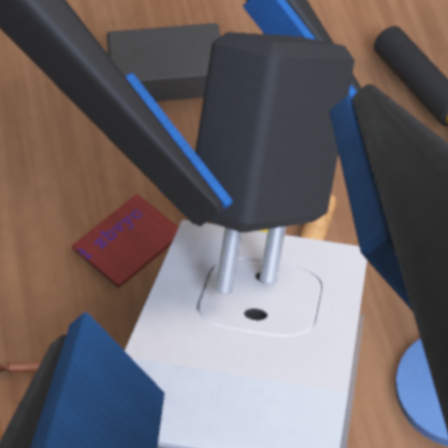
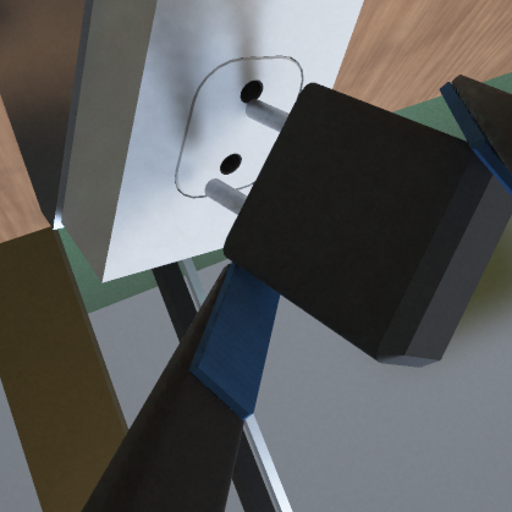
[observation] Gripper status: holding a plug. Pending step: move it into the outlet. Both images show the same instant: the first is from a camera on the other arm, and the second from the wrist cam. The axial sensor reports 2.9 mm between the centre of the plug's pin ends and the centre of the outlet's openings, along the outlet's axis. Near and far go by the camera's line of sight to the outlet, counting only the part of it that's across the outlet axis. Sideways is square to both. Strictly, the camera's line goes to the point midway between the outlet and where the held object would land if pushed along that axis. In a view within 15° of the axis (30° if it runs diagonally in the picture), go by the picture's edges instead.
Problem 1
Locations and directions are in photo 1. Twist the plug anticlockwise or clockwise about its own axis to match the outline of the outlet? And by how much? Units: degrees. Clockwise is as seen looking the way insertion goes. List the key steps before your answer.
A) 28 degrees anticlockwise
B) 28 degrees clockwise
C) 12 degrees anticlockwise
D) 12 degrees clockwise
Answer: Across its tip, its midline runs from (239, 285) to (253, 289)
Matched to the outlet, that would run from (237, 285) to (254, 289)
So it's rolled about 28° clockwise
=> A

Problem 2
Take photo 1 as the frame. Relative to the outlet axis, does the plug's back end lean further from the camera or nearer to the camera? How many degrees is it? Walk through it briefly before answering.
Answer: If it were straight, the plug would be seen about 61° from end-on
It's seen about 75° from end-on
Its back end leans 75 - 61 = 14° further from the camera, so its tip points nearer to the camera
=> further, 14 degrees

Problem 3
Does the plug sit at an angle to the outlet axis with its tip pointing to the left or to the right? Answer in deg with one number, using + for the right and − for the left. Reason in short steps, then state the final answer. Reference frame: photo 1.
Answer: Tip at (246, 287)
50 mm back along its center line: (280, 84)
If it were straight, that would be at (266, 95)
The difference has a component of 12.0 px to the right
At about 4.31 px/mm, that's 12.0 / 4.31 = 2.8 mm
Its back end leans asin(2.8 / 50) = 3° that way, so its tip points to the left
=> -3

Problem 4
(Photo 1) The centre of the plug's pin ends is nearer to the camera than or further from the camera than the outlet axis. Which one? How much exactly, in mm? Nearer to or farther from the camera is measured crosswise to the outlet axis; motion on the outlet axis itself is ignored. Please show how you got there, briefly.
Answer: Photo 1: tip at (246, 287), outlet at (261, 295)
Photo 2: tip at (231, 147), outlet at (241, 129)
Let g be the gap along the axis, d the offset away from photo 1's camera, and s the offset to the right in photo 1
s ≈ -3.9 mm
In photo 1 it looks 1.5 mm out along the axis: 0.87 g + 0.49 d = 1.5
In photo 2 it looks 1.4 mm out along the axis: 0.77 g - 0.46 d + 0.45 s = 1.4
Solving: g = 2.9 mm, d = -2.0 mm
=> nearer, 2.0 mm
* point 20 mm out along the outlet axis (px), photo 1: (269, 222)
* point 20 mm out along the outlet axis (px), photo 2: (295, 182)
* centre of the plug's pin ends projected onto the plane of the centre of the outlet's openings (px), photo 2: (224, 140)
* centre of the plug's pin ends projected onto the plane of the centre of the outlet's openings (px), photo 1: (245, 297)

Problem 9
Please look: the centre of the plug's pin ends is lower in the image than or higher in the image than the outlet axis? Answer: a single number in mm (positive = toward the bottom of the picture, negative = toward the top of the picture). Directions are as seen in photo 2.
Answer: +4.2
